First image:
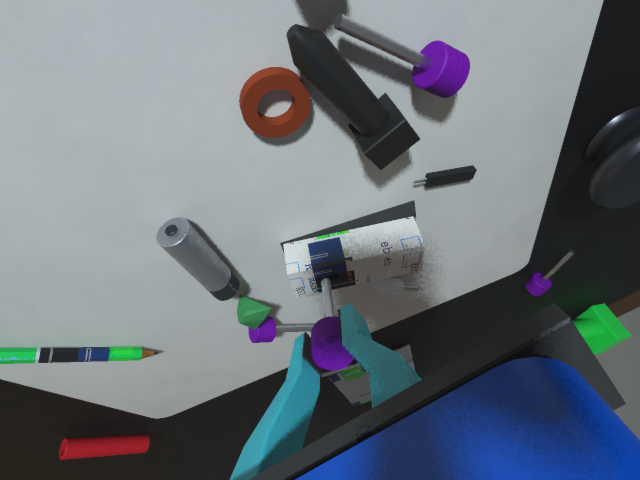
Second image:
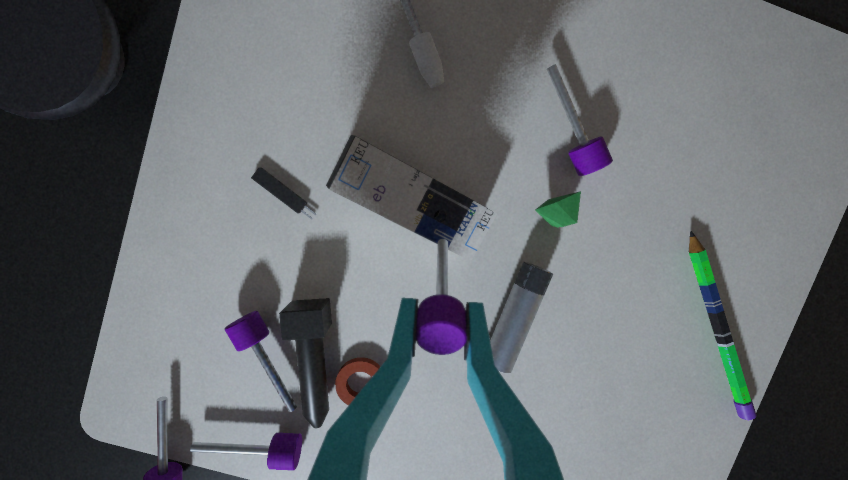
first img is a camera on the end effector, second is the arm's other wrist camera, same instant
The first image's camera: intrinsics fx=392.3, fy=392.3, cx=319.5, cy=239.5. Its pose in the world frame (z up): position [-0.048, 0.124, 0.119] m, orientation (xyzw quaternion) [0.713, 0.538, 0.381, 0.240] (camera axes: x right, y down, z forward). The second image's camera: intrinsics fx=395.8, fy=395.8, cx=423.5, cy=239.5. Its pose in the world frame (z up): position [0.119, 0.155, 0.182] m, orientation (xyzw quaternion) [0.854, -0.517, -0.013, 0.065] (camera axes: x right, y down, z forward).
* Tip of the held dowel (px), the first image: [325, 282]
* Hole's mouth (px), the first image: [334, 276]
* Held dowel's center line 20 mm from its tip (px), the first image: [328, 307]
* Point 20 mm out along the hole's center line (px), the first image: [342, 313]
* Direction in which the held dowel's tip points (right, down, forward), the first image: [-0.04, -0.42, 0.91]
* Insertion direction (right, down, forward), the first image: [-0.16, -0.78, 0.60]
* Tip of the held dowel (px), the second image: [442, 243]
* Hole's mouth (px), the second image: [440, 216]
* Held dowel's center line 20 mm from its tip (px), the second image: [442, 276]
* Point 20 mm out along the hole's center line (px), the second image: [451, 223]
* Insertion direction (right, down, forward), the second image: [-0.16, -0.18, 0.97]
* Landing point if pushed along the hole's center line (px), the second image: [439, 239]
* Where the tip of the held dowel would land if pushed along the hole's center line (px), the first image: [323, 269]

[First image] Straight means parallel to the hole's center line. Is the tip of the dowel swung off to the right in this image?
Yes.

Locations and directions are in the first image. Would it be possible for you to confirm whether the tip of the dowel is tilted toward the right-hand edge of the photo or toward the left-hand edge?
It is tilted toward the right-hand edge.

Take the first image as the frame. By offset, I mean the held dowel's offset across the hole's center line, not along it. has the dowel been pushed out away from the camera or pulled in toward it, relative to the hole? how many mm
pulled in toward the camera, 8.8 mm

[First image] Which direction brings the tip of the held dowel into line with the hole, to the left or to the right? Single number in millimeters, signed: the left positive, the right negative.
-4.3

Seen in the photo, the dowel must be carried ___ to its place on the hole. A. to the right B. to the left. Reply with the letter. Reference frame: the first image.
A

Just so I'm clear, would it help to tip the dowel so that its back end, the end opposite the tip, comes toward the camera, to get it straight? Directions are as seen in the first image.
No

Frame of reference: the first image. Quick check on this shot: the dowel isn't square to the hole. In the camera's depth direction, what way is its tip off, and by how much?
Away from the camera, 28.4°

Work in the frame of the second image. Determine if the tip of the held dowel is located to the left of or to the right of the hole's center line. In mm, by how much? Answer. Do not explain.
0.4 mm left
